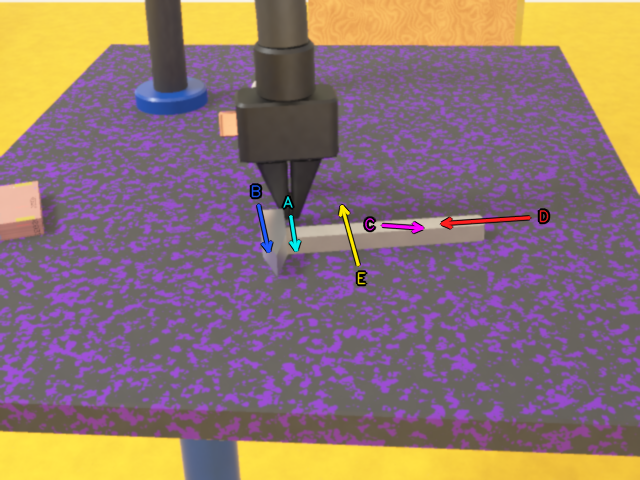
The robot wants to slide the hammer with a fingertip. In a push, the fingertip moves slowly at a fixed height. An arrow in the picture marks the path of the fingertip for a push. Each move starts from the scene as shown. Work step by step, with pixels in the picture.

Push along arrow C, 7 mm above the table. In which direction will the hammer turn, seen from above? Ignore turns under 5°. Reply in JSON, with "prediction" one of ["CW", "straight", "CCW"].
Center of mass: (287, 237)
Path: (383, 225) to (421, 228)
Looking along the push, its line passes 41 mm left of the center of mass.
The fingertip meets that side 74° from head-on, so it slides along it, and the force ends up near the center of mass.
Answer: {"prediction": "straight"}

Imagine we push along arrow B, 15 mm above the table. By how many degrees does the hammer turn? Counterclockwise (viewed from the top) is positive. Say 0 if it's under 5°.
Center of mass: (287, 237)
Path: (258, 205) to (268, 250)
Looking along the push, its line passes 20 mm right of the center of mass.
Pushing on the right turns it counterclockwise.
Answer: 44

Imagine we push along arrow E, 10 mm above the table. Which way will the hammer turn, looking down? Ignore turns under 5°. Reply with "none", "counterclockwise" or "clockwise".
Center of mass: (287, 237)
Path: (358, 264) to (342, 206)
Looking along the push, its line passes 55 mm right of the center of mass.
Pushing on the right turns it counterclockwise.
Answer: counterclockwise
